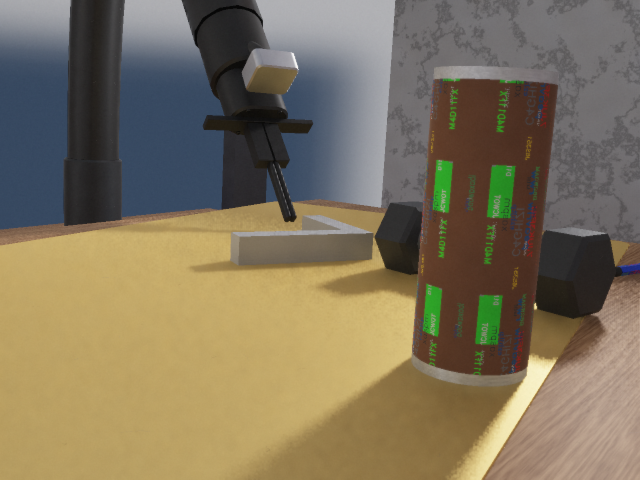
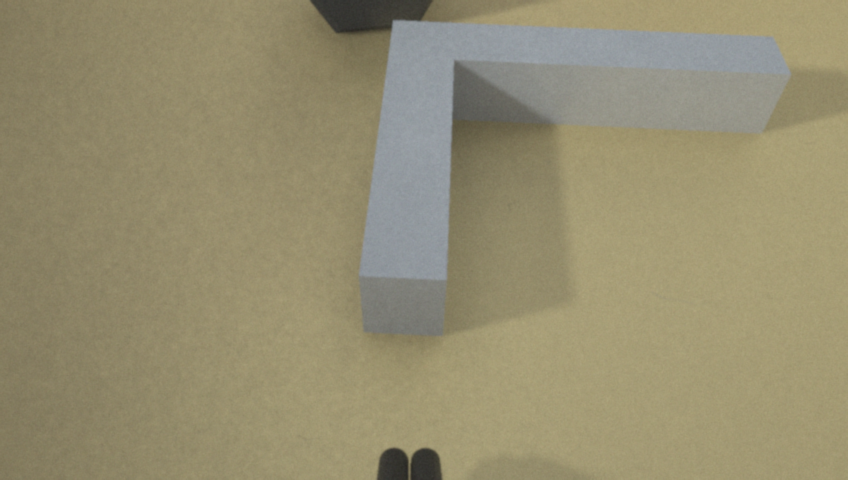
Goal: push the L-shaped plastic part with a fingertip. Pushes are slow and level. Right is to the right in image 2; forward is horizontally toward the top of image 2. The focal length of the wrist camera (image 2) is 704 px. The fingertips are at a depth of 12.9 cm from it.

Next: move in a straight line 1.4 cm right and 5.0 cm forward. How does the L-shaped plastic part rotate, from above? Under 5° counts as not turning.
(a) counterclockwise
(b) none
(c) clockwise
b
